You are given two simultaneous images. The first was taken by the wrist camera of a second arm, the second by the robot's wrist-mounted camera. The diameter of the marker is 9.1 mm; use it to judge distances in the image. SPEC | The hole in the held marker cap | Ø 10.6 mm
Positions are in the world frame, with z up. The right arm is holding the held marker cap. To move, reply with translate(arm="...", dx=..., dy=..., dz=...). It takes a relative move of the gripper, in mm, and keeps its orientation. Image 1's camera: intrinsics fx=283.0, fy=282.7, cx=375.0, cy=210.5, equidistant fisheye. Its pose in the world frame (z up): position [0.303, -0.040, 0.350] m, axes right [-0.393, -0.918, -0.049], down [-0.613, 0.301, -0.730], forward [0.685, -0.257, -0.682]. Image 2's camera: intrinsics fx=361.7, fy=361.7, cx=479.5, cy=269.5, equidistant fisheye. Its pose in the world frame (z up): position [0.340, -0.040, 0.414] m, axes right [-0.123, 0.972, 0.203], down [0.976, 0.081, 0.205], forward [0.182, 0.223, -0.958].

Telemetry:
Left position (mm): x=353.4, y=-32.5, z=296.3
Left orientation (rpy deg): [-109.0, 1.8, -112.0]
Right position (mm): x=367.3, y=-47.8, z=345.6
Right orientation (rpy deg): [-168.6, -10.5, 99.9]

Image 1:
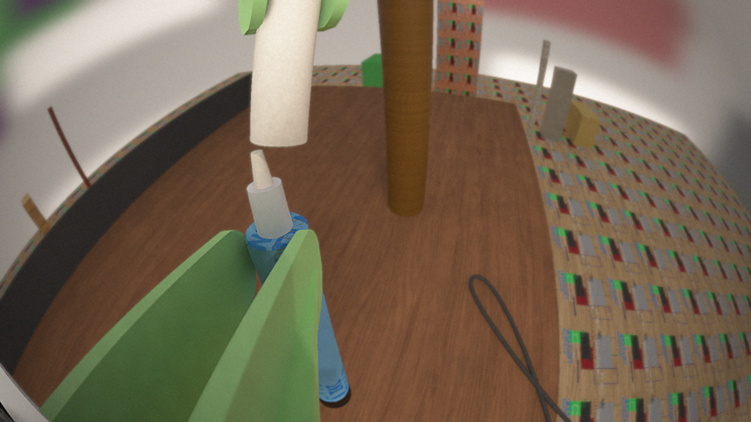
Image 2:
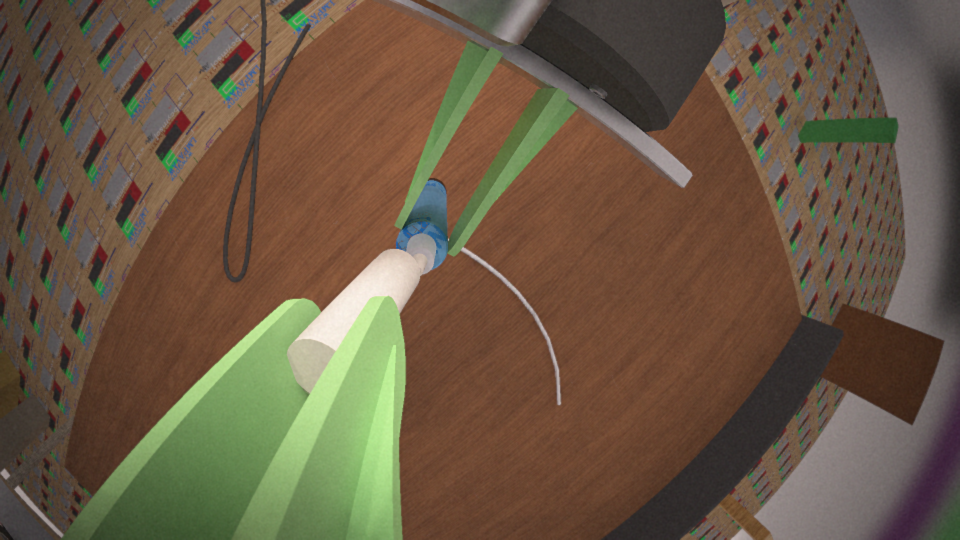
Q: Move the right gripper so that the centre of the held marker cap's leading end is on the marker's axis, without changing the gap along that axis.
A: translate(arm="right", dx=0.1, dy=5.2, dz=0.4)
